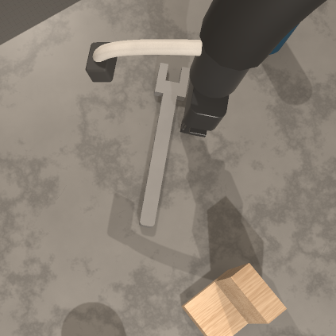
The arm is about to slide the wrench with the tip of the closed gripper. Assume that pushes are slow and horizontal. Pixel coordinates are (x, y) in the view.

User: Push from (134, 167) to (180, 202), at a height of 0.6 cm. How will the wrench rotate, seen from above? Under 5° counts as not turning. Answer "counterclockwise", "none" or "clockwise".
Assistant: counterclockwise
